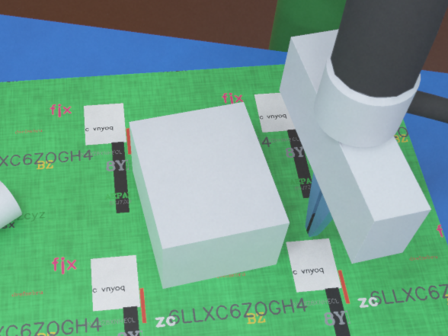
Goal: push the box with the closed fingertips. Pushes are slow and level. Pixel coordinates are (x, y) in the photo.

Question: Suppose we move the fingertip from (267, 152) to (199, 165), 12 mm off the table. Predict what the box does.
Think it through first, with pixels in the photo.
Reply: In the photo, it goes mostly left.
The center of mass is at (203, 194). Projected to the push's height, it's at (202, 207).
The push's line passes above the center of mass.
Pushing left, above the center of mass, turns it counterclockwise.
Answer: It slides, and turns counterclockwise by about 20° (seen from above).
